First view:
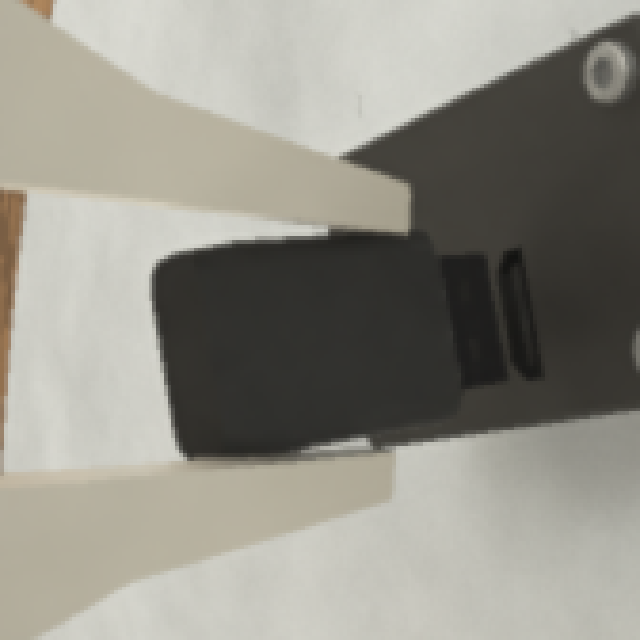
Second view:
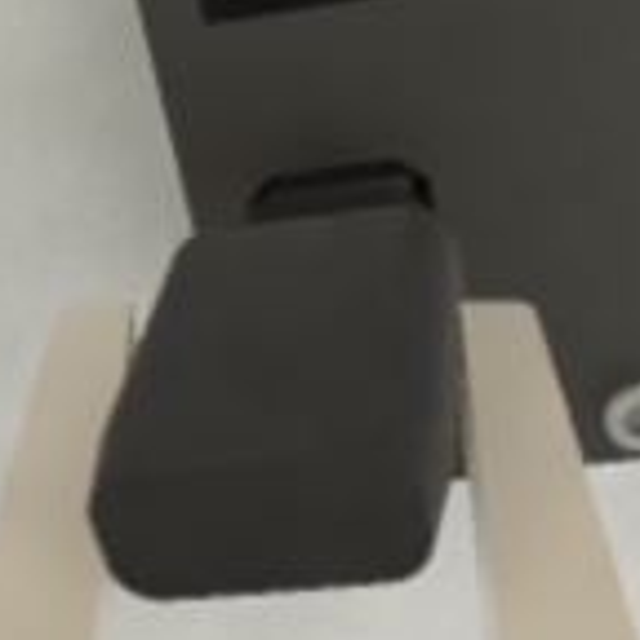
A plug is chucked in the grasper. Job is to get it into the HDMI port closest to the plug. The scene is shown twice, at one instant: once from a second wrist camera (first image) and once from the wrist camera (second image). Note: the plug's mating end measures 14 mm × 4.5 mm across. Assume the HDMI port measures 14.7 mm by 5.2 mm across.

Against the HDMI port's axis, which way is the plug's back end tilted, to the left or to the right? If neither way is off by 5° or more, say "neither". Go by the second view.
neither

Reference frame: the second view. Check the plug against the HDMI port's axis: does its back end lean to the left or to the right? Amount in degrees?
Right, 2°

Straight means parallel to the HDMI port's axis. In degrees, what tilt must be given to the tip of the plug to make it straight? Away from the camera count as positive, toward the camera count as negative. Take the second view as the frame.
+5°

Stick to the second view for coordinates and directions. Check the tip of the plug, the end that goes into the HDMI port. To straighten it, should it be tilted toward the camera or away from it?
Away from it

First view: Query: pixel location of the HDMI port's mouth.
(518, 315)

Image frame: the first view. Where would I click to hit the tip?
(484, 319)

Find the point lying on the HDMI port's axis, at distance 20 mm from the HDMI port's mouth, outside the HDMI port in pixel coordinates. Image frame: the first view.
(365, 334)

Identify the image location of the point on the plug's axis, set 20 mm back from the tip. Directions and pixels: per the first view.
(337, 338)

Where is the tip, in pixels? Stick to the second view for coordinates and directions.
(330, 217)

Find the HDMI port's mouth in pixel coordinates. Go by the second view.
(338, 197)

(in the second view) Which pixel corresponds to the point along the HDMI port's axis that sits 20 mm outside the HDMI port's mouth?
(304, 305)

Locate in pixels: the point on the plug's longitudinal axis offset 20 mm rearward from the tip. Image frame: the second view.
(297, 360)

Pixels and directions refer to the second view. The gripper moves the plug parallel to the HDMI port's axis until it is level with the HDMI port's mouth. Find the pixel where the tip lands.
(337, 195)

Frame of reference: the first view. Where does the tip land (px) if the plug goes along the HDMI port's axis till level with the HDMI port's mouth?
(517, 315)
